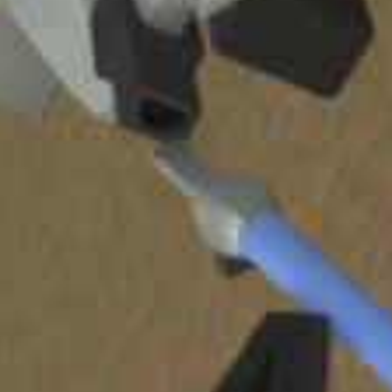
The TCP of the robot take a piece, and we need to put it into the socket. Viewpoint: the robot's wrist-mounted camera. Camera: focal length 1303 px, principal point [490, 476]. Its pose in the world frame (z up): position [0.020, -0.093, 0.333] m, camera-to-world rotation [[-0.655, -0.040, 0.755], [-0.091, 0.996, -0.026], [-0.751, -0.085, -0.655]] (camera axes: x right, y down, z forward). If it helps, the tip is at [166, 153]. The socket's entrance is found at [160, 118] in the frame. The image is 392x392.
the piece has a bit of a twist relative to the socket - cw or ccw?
ccw

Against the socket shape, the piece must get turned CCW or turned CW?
CW

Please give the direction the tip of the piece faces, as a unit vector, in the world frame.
[0.80, -0.54, 0.26]

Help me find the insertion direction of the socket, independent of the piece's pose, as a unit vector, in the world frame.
[0.69, -0.70, -0.17]

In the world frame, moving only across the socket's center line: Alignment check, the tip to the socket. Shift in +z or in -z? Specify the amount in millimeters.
+z, 1.6 mm

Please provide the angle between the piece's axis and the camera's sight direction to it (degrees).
44.0 deg

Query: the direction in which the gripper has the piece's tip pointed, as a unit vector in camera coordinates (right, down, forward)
[-0.67, -0.59, 0.45]

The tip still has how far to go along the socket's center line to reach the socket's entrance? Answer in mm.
3.7 mm

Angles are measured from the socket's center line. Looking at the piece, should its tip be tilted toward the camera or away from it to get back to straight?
away

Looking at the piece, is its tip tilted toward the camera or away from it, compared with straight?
toward

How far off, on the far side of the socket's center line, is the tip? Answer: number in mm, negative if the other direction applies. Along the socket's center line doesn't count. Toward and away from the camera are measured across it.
+3.1

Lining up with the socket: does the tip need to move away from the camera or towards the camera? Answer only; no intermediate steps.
towards

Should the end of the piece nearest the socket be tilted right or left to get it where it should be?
right

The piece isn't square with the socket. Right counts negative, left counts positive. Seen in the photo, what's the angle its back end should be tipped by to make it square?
26.9°

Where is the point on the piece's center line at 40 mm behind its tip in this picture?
[350, 313]

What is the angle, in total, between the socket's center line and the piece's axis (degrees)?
27.1 deg
